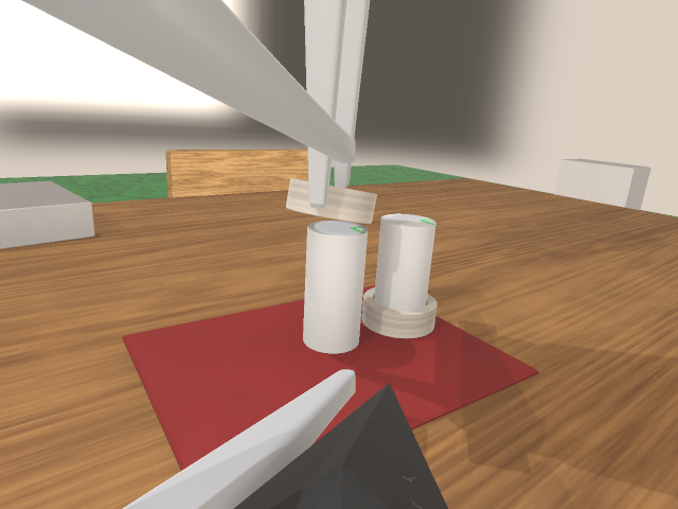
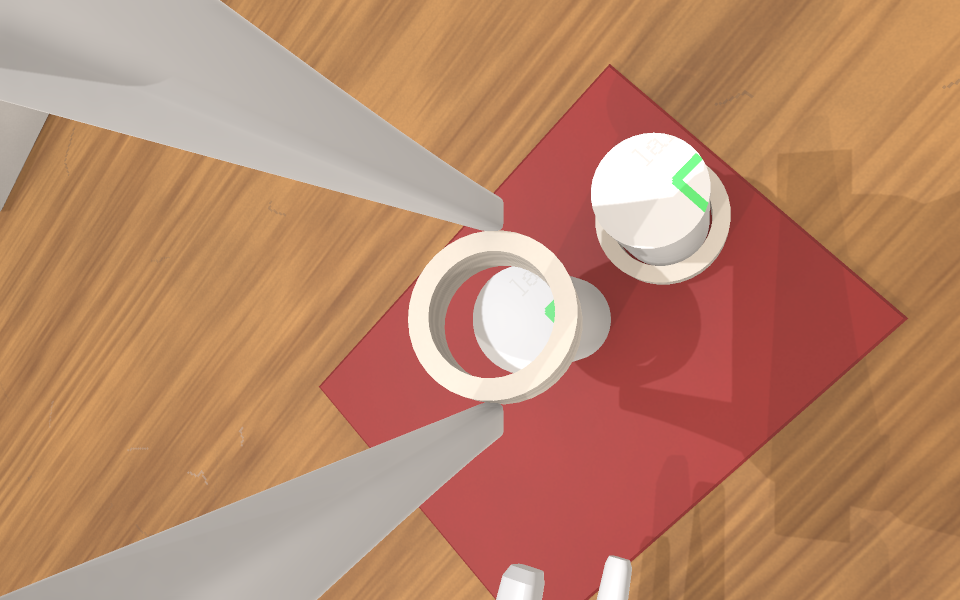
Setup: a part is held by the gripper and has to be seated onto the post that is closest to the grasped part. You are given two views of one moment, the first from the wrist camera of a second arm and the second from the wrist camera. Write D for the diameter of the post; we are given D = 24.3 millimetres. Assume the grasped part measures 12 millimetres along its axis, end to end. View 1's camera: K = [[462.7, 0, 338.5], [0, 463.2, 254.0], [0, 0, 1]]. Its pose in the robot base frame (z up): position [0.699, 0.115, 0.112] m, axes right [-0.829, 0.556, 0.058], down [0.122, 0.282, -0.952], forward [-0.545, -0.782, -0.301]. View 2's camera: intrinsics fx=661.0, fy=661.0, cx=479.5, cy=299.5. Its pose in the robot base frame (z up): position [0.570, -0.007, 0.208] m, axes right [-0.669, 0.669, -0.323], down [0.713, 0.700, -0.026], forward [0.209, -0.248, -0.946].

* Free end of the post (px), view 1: [337, 227]
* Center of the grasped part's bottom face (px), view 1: [328, 215]
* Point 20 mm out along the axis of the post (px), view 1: [340, 177]
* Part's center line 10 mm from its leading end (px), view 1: [333, 190]
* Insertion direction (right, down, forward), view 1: [-0.06, 0.95, 0.30]
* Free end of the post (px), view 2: [524, 319]
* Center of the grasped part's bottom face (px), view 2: [502, 323]
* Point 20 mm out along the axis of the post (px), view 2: [497, 319]
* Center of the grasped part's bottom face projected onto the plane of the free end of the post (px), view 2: [508, 323]
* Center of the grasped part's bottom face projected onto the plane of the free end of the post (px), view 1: [328, 227]
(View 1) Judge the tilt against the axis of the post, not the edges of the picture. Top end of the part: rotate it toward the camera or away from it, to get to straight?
Toward
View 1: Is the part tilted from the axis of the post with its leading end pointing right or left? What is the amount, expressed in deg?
Left, 7°
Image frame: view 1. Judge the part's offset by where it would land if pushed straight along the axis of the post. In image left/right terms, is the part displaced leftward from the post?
Yes
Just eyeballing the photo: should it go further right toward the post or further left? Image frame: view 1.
It should go further right.
